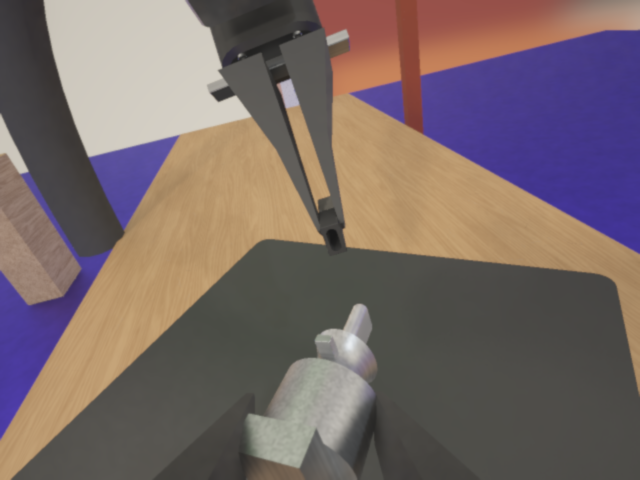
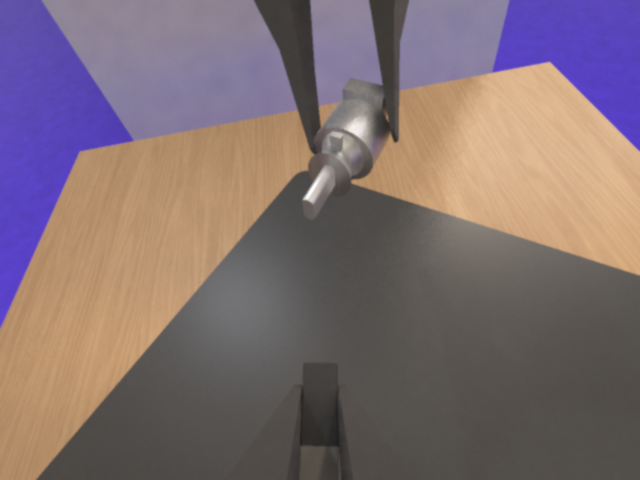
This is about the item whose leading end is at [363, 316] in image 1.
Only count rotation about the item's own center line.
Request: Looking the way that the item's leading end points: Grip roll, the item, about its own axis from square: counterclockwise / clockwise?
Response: Counterclockwise
